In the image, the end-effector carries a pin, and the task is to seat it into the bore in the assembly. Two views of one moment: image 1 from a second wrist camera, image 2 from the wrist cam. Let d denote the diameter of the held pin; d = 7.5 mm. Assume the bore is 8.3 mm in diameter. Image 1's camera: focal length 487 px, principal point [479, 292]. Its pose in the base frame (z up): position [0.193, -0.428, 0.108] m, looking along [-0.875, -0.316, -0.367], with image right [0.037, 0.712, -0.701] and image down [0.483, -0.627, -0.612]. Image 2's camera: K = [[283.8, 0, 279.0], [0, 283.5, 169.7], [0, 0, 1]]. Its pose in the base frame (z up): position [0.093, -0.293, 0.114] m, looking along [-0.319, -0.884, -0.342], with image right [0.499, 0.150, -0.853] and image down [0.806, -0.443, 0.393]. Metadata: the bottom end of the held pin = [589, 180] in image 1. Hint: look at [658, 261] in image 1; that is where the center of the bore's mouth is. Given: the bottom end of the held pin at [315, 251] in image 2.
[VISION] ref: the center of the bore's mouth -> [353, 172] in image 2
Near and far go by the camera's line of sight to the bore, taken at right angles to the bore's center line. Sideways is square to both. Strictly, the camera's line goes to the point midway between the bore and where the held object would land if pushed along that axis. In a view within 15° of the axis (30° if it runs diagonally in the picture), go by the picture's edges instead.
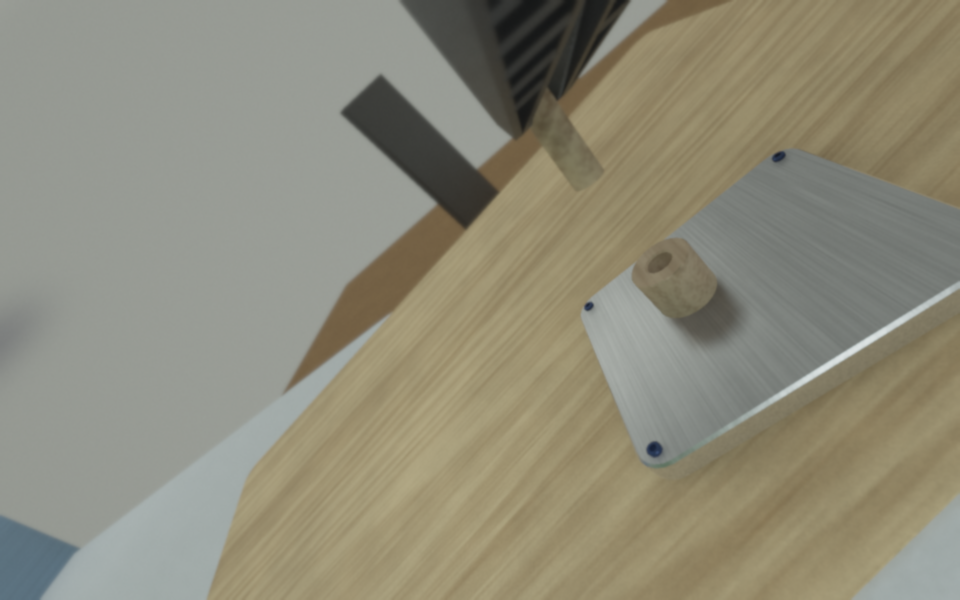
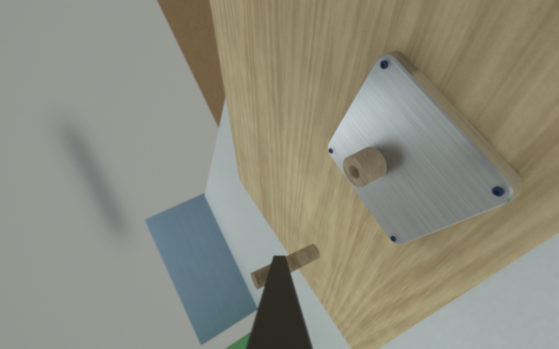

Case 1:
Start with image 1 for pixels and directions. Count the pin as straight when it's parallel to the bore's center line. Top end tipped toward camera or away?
away
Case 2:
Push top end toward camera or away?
toward
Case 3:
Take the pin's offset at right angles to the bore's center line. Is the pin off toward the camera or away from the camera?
toward the camera
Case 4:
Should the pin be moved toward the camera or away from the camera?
away from the camera
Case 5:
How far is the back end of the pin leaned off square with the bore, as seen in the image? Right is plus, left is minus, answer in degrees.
5.6°
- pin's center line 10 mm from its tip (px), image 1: [562, 143]
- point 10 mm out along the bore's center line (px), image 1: [639, 239]
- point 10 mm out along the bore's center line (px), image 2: [339, 179]
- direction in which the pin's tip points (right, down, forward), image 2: [0.87, -0.29, 0.40]
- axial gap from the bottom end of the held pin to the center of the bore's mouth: 4.44 cm
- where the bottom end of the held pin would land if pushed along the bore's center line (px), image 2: [382, 210]
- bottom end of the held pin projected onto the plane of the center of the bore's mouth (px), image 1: [698, 302]
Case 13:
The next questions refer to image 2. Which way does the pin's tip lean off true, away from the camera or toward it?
Away
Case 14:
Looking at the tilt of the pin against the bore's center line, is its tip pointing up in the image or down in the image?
down
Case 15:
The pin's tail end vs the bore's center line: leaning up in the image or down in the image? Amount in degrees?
4.8° up
